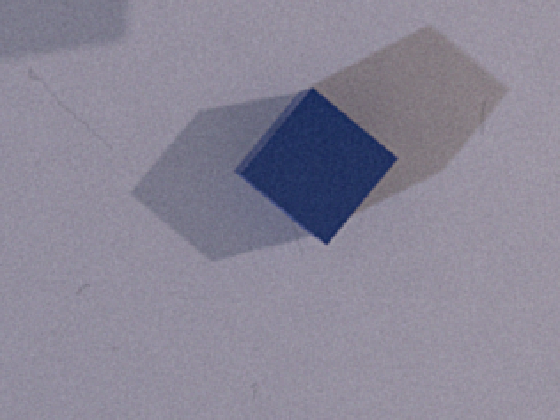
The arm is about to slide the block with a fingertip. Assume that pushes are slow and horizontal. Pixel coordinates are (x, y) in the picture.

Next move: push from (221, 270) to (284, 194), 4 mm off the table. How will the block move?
It slides along with almost no turn.
